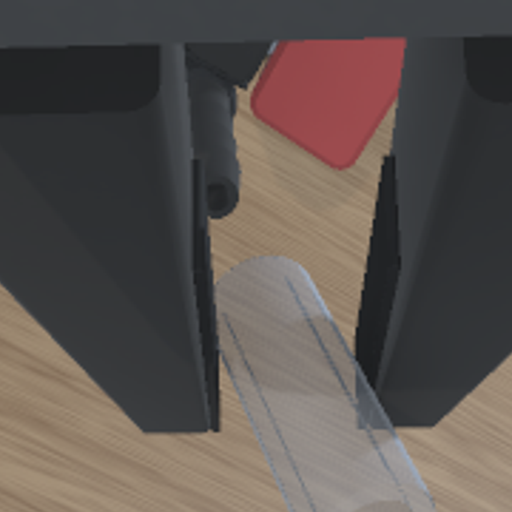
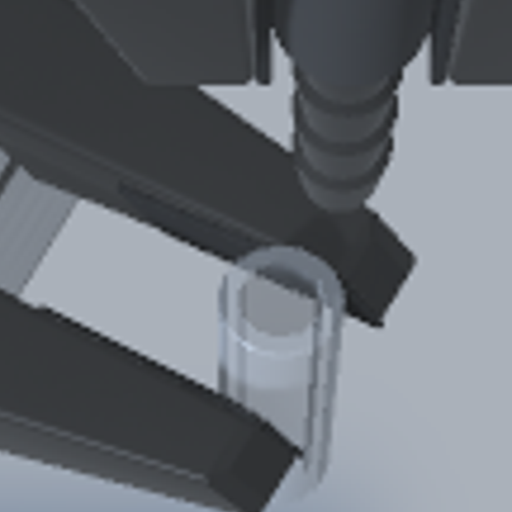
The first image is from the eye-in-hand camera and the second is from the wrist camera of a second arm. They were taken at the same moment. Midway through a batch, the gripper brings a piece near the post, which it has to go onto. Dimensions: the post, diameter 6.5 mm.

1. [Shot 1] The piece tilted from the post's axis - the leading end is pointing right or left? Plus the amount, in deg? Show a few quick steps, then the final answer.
Leading end at (259, 303)
20 mm back along its center line: (329, 446)
If it were straight, that would be at (280, 434)
The difference has a component of 47.8 px right
At about 12.3 px/mm, that's 47.8 / 12.3 = 3.9 mm
Its rear end leans asin(3.9 / 20) = 11° that way, so its leading end points left
=> Left, 11 deg

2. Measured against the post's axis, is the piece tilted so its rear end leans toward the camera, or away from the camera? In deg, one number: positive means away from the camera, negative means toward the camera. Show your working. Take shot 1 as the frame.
Leading end at (259, 303)
20 mm back along its center line: (329, 446)
If it were straight, that would be at (280, 434)
The difference has a component of 22.9 px away from the camera
At about 9.82 px/mm, that's 22.9 / 9.82 = 2.3 mm
Its rear end leans asin(2.3 / 20) = 7° that way, so its leading end points toward the camera
=> +7

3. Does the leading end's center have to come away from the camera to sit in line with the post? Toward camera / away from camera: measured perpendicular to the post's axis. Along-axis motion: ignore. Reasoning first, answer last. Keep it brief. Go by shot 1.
Shot 1: leading end at (259, 303), post at (216, 197)
Shot 2: leading end at (281, 299), post at (340, 175)
Let g be the gap along the axis, d the offset away from shot 1's camera, and s the offset to the right in shot 1
s ≈ 2.7 mm
In shot 1 it looks 9.6 mm out along the axis: 0.44 g + 0.9 d - 0.02 s = 9.6
In shot 2 it looks -4.1 mm across the axis (right is positive): 0.83 d - 0.55 s = -4.1
Solving: g = 28.4 mm, d = -3.2 mm
=> Yes

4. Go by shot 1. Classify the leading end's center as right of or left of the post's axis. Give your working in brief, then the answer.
Leading end at (259, 303), post at (216, 197)
Gap along the axis ≈ 28.3 mm
Pushed straight on, it lands at (236, 166)
Its miss has a component of 24.7 px right
Scale that way ≈ 9.06 px/mm
Offset = 24.7 / 9.06 = 2.7 mm
=> Right
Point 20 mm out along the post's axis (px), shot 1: (228, 290)
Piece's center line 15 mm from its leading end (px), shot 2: (277, 382)
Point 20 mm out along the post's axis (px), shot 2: (333, 265)
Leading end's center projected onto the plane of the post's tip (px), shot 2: (278, 179)

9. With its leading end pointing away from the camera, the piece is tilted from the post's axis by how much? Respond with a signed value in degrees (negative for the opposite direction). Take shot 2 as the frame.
+13
